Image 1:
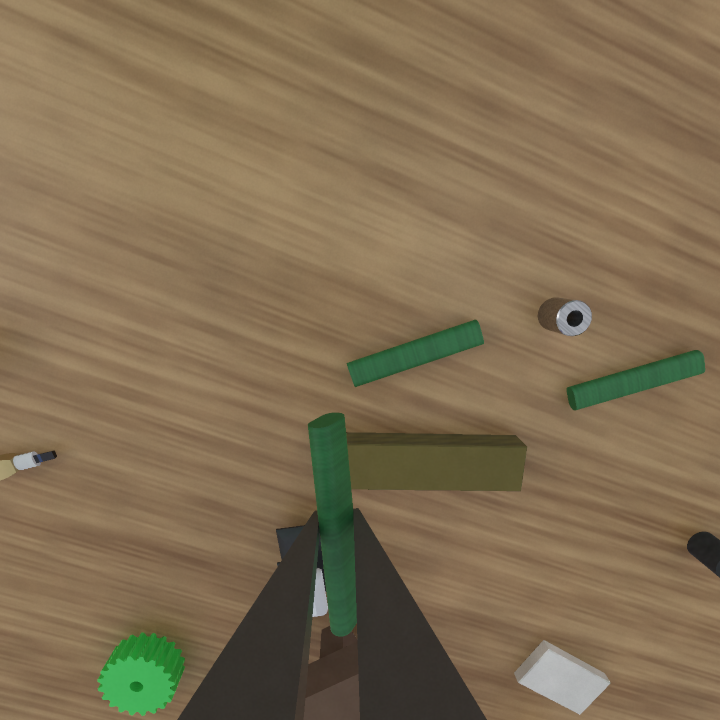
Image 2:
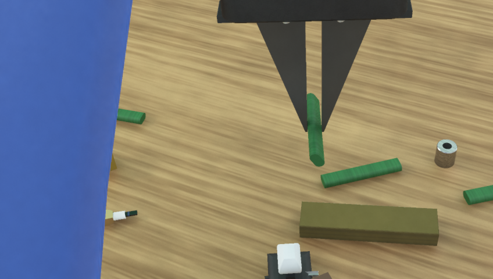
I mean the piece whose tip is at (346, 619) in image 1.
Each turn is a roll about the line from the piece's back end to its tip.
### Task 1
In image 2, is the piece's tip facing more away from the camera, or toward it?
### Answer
toward
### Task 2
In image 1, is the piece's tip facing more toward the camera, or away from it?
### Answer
away
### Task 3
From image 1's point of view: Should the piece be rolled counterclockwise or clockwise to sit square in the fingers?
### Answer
counterclockwise
